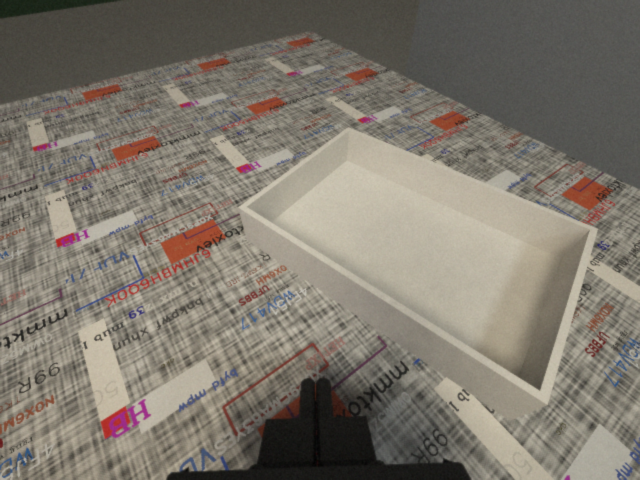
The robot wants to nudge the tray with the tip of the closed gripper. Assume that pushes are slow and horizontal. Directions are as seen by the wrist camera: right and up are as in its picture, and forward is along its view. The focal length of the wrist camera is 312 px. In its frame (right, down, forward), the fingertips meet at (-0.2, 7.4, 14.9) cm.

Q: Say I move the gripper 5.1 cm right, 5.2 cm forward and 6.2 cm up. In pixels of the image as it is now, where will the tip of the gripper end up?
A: (396, 259)

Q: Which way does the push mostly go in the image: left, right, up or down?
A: up

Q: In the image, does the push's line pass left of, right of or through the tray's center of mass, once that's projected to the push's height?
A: Through it

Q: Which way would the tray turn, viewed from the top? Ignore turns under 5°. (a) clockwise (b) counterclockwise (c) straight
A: c
